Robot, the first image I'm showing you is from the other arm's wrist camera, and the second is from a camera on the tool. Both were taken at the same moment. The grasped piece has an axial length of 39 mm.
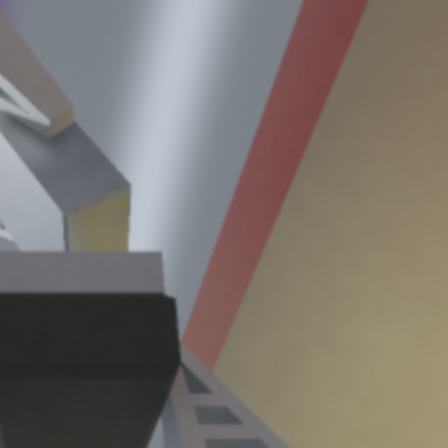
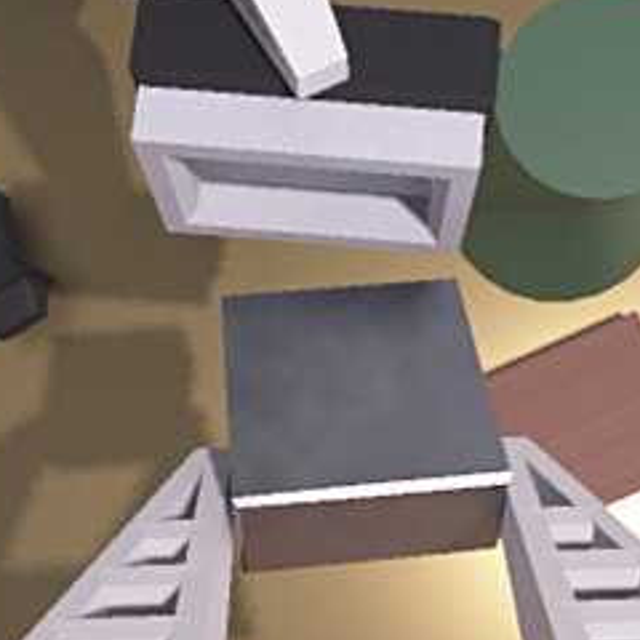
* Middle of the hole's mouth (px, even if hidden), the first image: [74, 314]
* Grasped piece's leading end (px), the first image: [99, 259]
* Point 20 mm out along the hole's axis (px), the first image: [73, 231]
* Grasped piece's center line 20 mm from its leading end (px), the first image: [57, 205]
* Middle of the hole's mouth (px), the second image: [308, 202]
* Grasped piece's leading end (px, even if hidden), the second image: [339, 324]
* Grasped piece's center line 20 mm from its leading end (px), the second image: [355, 419]
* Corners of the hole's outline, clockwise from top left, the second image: [178, 163], [435, 184], [426, 238], [196, 219]
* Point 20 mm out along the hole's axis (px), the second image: [296, 327]
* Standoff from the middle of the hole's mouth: 16.9 mm
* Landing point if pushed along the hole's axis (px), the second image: [349, 222]
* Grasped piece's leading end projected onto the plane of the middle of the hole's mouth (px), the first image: [101, 327]

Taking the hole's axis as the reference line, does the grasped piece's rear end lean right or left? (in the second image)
Right

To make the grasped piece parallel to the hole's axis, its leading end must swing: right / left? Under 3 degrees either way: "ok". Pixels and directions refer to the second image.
Right

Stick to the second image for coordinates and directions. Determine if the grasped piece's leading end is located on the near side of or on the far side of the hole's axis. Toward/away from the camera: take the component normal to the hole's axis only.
Far side

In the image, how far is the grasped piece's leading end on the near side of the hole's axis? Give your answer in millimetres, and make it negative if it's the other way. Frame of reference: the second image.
-5.5

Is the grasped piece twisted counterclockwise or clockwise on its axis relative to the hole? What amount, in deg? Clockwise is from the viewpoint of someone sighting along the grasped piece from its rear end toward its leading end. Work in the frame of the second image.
0 degrees

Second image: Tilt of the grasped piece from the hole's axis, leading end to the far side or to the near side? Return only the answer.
Far side

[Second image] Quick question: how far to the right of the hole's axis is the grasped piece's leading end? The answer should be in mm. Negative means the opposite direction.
6.5

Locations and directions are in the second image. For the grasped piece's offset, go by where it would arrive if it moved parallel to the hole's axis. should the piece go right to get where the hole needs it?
no

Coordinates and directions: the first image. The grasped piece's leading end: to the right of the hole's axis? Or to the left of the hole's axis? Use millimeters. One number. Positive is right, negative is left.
5.6
